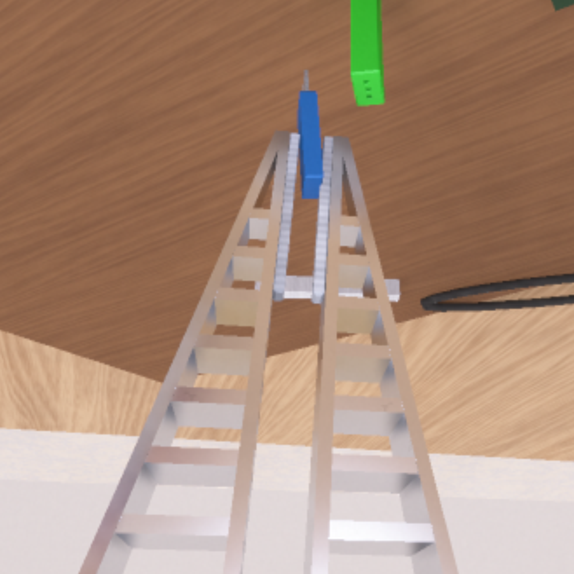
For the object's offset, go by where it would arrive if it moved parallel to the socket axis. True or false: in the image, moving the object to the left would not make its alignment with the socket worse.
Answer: False
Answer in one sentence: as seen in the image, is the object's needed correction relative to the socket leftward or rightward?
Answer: Its needed correction is rightward.
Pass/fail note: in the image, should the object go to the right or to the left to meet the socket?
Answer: To the right
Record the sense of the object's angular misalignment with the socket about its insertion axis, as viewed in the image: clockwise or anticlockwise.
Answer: clockwise
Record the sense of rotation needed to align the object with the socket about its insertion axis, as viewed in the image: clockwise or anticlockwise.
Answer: anticlockwise
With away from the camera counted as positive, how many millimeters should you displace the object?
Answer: 6.6 mm
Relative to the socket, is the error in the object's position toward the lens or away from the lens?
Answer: Toward the lens
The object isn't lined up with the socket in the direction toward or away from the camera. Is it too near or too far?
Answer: Too near
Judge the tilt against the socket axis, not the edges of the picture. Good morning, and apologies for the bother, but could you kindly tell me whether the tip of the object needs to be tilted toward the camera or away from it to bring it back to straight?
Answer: Away
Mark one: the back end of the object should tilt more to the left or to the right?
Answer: left
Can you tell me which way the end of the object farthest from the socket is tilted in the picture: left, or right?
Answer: Right
